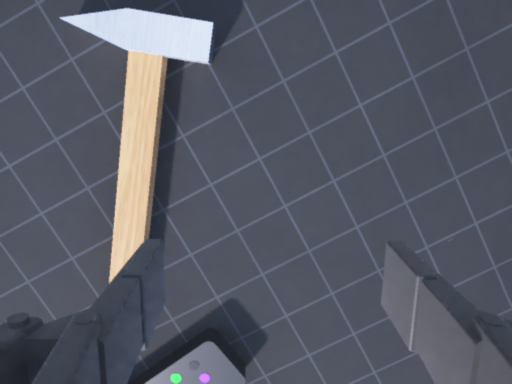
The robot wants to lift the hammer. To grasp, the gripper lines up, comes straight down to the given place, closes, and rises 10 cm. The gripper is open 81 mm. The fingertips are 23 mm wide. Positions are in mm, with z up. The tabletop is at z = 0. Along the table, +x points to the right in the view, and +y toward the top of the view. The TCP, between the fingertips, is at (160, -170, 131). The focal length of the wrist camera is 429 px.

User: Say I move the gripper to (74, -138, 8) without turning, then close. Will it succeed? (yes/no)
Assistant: yes

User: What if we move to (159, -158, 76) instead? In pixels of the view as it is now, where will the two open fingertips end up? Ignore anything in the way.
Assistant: (182, 202) and (348, 204)

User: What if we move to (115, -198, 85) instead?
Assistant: (92, 287) and (259, 288)
